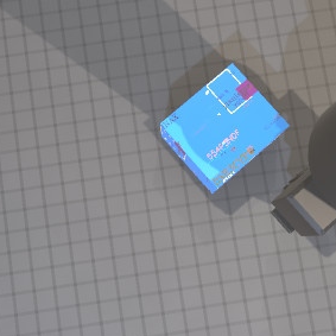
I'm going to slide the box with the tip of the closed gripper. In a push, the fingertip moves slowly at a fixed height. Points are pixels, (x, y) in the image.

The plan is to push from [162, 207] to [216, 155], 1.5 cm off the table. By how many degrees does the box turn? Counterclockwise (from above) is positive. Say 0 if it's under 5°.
7
